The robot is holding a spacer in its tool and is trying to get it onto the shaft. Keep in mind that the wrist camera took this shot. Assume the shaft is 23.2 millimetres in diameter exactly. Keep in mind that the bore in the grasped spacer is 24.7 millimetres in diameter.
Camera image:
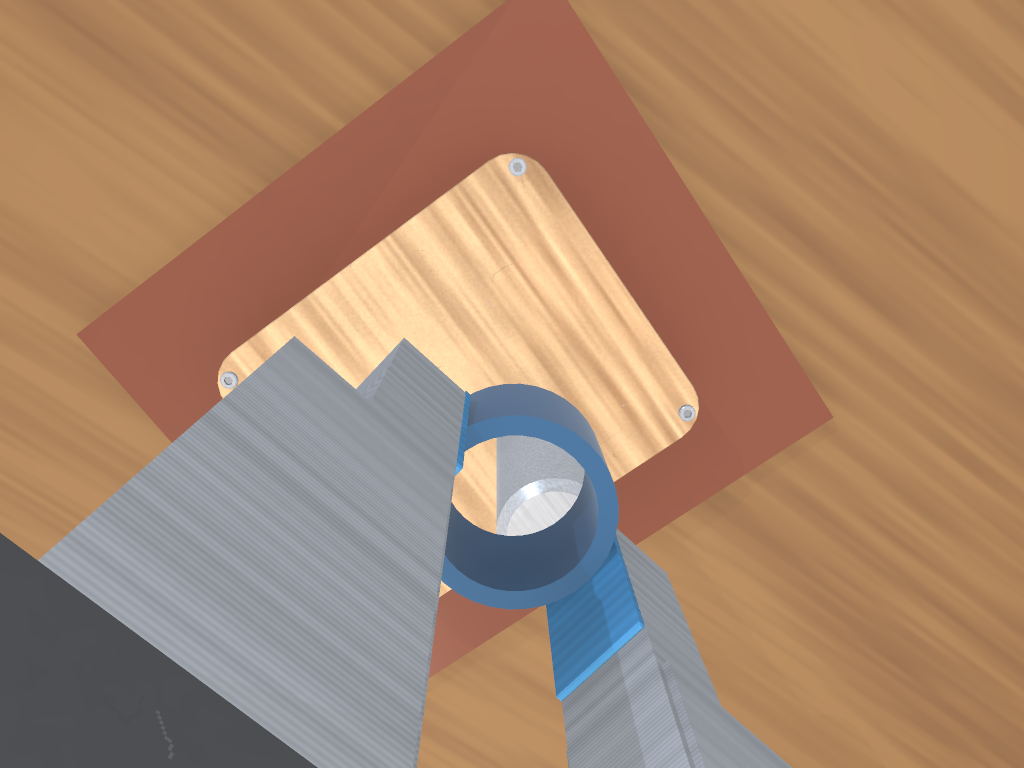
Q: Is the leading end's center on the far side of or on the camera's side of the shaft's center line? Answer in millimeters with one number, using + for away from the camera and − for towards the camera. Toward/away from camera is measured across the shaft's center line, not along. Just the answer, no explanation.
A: -21.5
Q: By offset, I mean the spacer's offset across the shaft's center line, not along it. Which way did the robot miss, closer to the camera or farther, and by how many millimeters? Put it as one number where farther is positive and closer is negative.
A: -21.5 mm
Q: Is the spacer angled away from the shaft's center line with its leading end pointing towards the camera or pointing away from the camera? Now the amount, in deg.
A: 2° away
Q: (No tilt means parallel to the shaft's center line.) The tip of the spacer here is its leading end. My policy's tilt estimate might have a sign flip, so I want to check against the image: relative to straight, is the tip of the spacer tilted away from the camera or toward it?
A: The tip is tilted away from the camera.
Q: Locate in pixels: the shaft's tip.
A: x=554, y=536
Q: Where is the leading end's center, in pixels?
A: x=513, y=469
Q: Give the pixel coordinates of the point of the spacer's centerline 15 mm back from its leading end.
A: x=514, y=501
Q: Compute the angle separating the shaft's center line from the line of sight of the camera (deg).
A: 26
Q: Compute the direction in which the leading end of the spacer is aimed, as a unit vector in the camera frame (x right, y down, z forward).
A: [-0.01, -0.22, 0.97]
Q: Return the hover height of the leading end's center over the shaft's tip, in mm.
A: 16.4
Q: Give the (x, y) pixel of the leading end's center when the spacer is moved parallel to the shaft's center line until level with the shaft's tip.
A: x=511, y=438
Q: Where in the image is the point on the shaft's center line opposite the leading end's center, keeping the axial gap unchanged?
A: x=560, y=576
